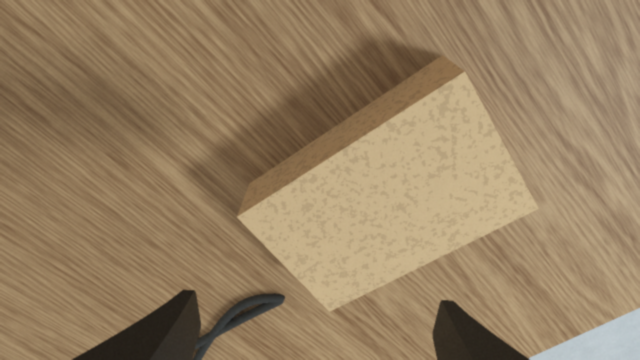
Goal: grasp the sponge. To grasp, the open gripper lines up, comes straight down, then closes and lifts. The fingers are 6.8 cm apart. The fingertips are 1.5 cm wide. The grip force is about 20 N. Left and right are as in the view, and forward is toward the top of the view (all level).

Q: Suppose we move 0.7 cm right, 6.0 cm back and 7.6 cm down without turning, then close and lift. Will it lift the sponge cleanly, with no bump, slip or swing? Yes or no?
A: No
